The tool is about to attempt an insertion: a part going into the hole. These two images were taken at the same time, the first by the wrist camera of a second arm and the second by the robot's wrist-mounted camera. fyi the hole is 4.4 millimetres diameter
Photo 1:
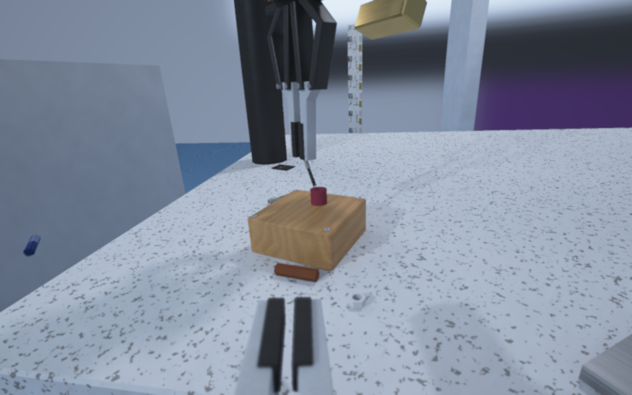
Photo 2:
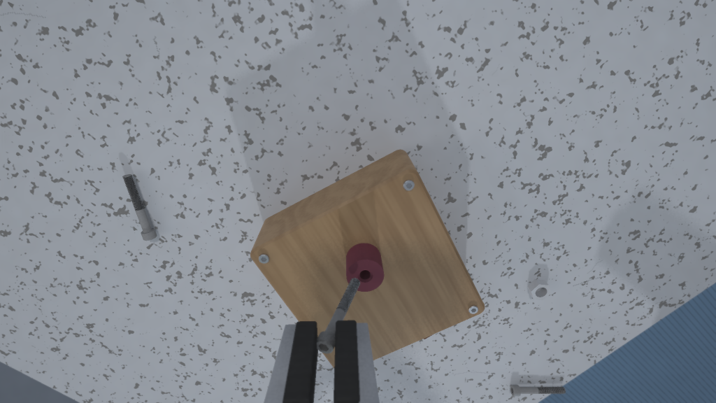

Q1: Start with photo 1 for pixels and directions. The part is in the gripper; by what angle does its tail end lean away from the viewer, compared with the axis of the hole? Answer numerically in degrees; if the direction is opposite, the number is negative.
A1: 13

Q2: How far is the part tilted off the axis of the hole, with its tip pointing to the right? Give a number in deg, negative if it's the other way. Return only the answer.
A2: 17

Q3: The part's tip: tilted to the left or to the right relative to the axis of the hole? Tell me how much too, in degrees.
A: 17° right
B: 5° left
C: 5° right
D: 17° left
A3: A

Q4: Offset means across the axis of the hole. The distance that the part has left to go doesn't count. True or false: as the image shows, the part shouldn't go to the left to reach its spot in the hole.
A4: True

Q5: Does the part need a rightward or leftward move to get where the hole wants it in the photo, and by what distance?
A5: Rightward, 3.0 mm

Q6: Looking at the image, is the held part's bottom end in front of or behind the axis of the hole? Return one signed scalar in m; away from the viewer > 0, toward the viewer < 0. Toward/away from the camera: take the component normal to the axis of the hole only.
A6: 0.0026

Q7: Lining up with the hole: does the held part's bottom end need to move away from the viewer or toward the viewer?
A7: Toward
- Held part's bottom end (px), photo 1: [314, 186]
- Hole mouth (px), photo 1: [318, 189]
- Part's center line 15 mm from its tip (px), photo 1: [309, 170]
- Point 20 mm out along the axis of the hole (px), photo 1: [317, 167]
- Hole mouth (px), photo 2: [365, 276]
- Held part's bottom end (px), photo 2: [355, 281]
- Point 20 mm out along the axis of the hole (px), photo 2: [368, 308]
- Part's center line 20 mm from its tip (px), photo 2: [337, 319]
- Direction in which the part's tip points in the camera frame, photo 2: [0.31, -0.48, 0.82]
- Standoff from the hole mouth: 0.0022 m
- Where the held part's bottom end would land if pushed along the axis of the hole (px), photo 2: [355, 278]
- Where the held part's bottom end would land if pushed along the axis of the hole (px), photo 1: [315, 188]

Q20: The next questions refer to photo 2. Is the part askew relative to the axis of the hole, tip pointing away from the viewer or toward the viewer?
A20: Toward

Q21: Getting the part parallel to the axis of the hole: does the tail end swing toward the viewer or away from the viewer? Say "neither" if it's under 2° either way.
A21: Toward

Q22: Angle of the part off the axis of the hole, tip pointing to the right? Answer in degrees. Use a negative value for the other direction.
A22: 20

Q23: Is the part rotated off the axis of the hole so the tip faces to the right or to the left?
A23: Right
